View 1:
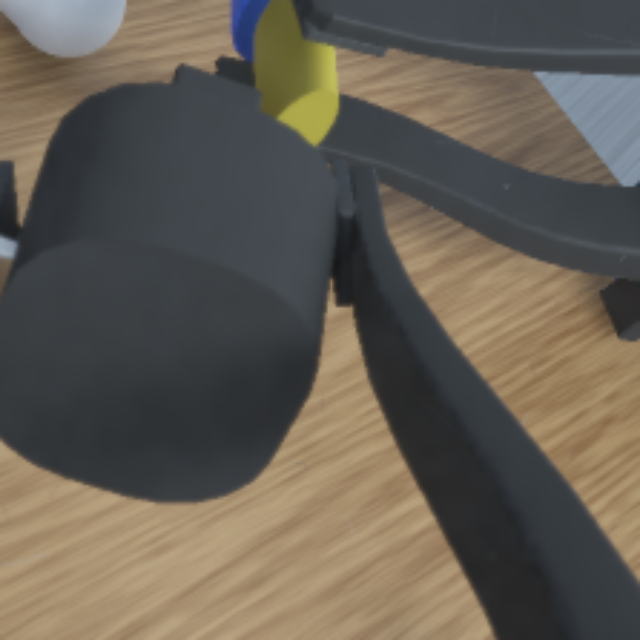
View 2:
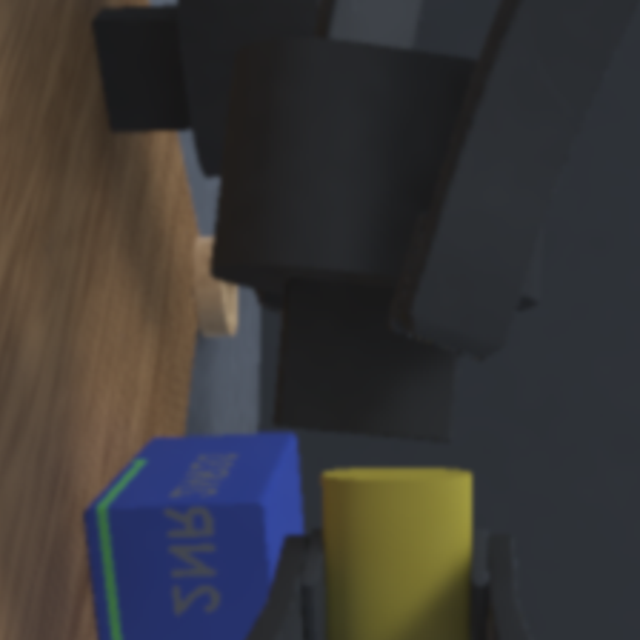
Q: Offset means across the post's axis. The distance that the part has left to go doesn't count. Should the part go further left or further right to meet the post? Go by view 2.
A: right
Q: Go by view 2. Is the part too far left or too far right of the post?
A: left
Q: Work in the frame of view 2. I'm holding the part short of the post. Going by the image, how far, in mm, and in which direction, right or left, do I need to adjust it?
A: 4 mm, right
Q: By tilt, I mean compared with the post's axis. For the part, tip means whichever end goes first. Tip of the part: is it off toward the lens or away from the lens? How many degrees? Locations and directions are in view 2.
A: Toward the lens, 10°
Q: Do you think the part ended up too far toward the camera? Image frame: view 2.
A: No
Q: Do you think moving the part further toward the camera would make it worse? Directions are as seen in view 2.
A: No
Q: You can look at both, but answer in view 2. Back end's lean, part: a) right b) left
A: a
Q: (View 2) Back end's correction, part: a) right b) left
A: b
